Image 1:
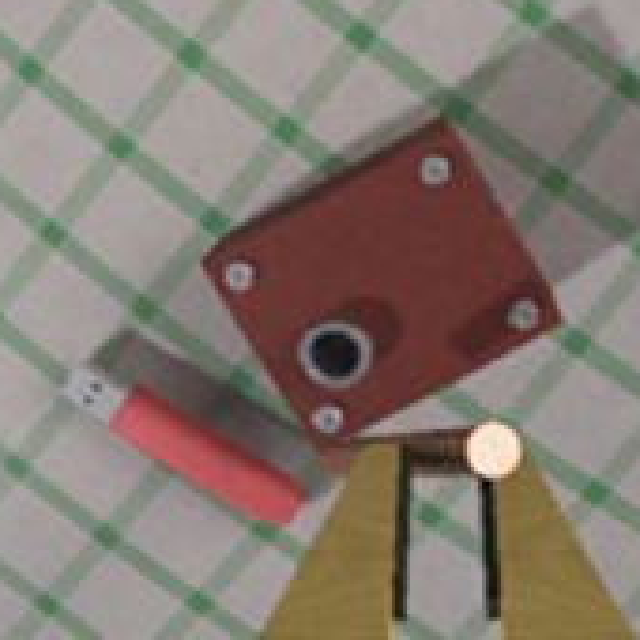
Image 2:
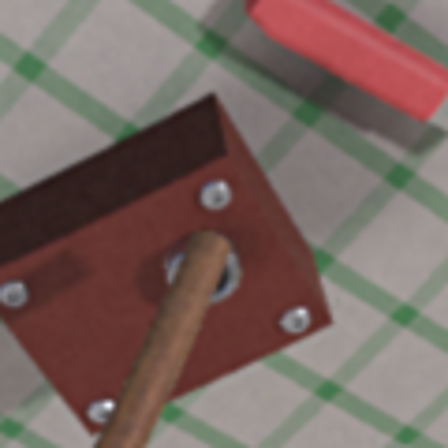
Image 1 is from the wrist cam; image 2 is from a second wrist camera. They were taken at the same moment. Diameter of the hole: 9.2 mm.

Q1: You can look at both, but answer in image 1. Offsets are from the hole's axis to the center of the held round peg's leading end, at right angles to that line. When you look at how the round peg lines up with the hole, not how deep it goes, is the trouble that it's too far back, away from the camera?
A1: Yes

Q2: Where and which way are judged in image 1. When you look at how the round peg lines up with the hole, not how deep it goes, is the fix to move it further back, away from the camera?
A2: No

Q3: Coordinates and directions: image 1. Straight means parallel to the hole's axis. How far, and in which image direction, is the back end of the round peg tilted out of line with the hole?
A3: 16.8° to the right

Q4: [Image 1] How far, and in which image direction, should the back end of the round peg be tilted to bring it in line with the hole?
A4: 16.8° to the left

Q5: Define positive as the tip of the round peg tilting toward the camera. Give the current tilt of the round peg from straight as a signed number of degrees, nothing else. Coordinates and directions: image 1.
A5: -26.7

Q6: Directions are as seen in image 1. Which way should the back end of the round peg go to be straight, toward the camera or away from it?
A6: Away from the camera, by 26.7°.
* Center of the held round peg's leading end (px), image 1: (333, 457)
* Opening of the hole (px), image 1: (334, 355)
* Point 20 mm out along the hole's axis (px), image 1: (325, 389)
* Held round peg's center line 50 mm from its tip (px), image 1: (447, 453)
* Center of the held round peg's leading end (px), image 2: (210, 245)
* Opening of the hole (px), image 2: (204, 276)
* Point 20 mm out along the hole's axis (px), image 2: (214, 341)
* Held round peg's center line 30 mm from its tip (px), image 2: (143, 394)
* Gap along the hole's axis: 13.6 mm
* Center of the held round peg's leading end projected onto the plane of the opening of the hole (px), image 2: (203, 204)
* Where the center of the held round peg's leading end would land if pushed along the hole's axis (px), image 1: (339, 431)
